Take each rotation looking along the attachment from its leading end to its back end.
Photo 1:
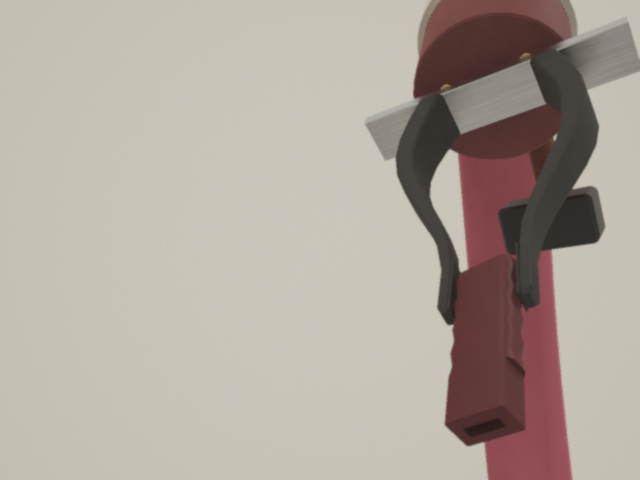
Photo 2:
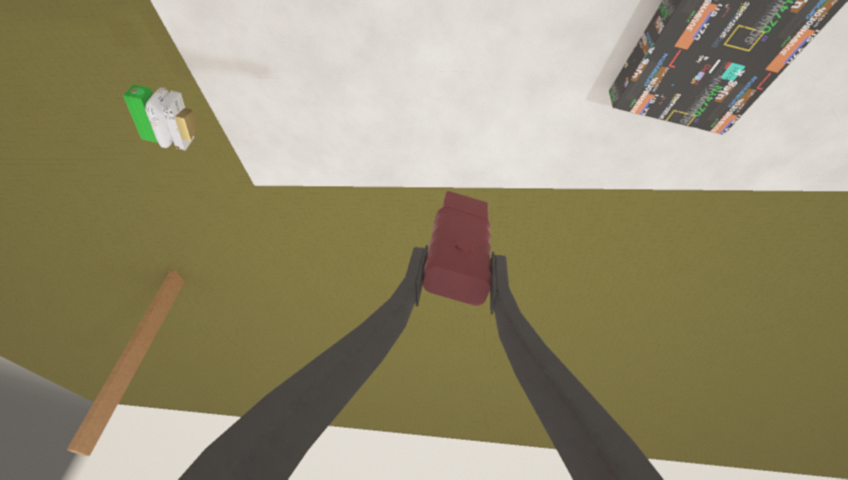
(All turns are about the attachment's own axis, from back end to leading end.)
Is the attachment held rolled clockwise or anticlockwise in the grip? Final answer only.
Anticlockwise
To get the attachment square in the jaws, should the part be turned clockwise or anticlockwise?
Clockwise
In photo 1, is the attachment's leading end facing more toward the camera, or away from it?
Toward
